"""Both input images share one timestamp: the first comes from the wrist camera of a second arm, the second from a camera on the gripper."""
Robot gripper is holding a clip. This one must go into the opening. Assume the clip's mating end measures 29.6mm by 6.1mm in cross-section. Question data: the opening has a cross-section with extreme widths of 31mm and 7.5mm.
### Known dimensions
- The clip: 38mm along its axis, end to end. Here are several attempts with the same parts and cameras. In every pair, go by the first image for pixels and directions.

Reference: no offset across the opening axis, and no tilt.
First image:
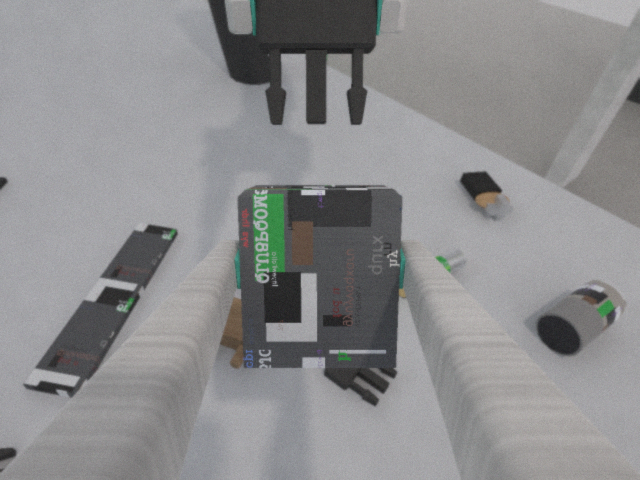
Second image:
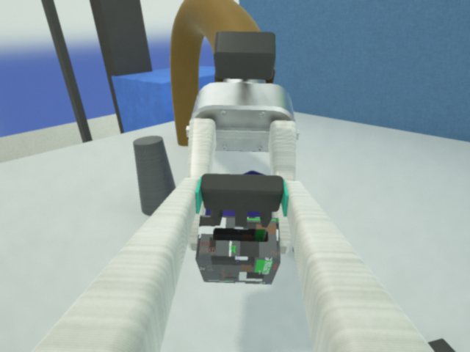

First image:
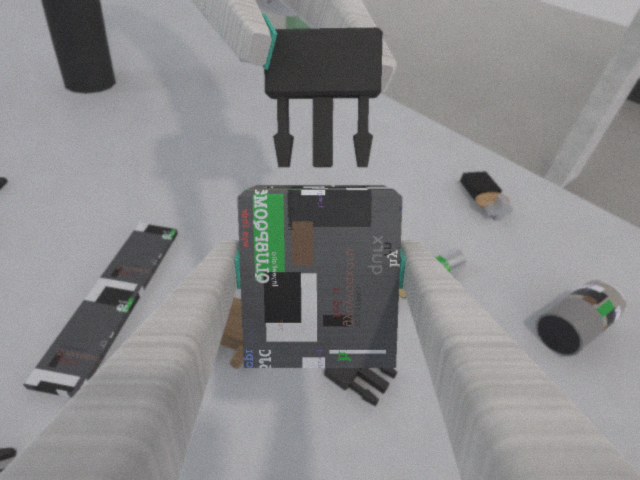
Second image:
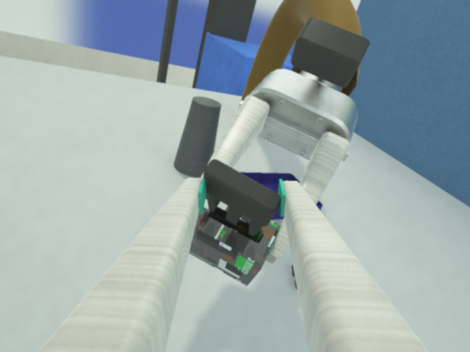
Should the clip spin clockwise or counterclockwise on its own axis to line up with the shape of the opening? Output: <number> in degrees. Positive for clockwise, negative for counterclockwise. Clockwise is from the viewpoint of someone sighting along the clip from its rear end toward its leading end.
-2.9
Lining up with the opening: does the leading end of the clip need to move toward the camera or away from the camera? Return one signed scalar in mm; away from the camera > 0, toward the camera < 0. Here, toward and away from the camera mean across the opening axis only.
-0.1
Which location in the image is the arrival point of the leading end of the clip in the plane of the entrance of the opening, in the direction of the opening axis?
[323, 187]
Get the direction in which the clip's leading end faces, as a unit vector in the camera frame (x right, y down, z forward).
[0.00, 0.98, 0.19]

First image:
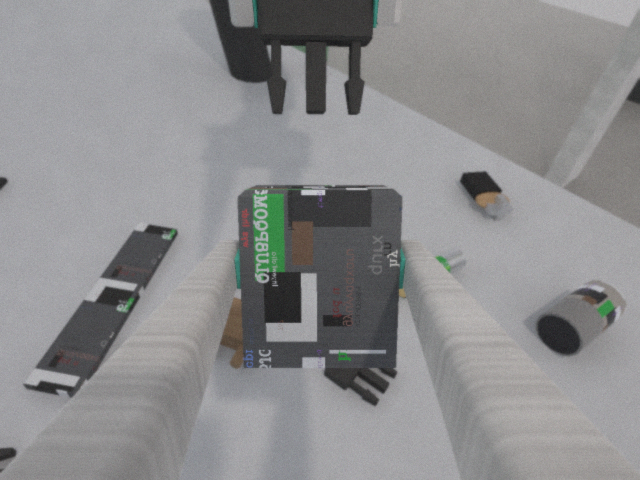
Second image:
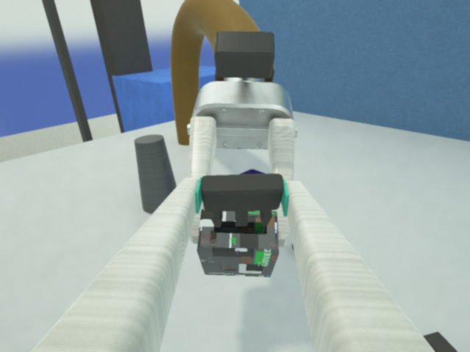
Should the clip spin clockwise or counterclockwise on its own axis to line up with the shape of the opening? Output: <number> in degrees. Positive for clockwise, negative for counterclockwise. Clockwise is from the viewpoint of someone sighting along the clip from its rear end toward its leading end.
4.0
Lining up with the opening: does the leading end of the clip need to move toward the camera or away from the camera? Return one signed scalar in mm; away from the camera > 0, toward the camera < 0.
-5.9
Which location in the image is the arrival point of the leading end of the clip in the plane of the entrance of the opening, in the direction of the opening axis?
[315, 186]
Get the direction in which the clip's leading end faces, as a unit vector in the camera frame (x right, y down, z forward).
[0.00, 0.98, 0.19]

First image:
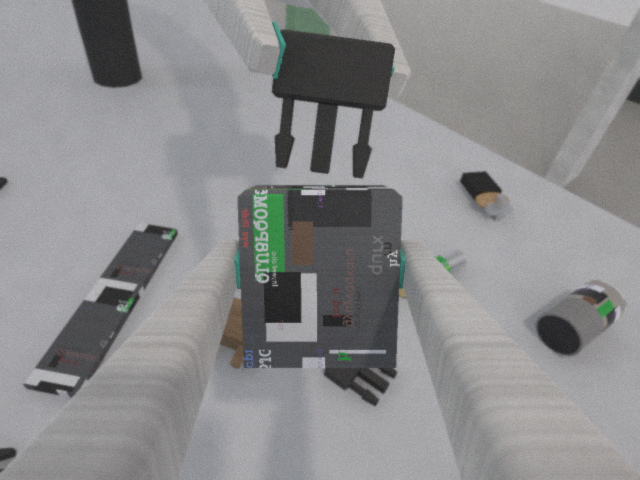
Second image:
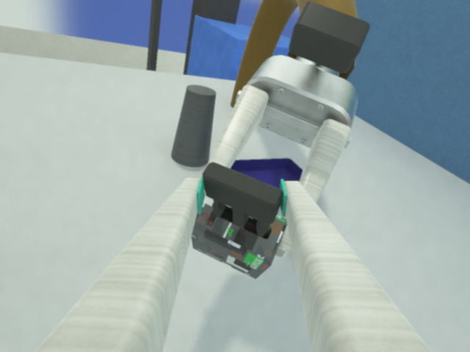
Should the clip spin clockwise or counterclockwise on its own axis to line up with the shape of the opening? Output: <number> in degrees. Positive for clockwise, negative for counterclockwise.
-1.7
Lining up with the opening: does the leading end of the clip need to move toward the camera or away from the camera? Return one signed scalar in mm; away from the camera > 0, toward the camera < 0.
-2.2
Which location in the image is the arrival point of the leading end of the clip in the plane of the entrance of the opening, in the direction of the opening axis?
[319, 186]
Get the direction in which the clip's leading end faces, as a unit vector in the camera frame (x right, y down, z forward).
[-0.13, 0.96, 0.25]
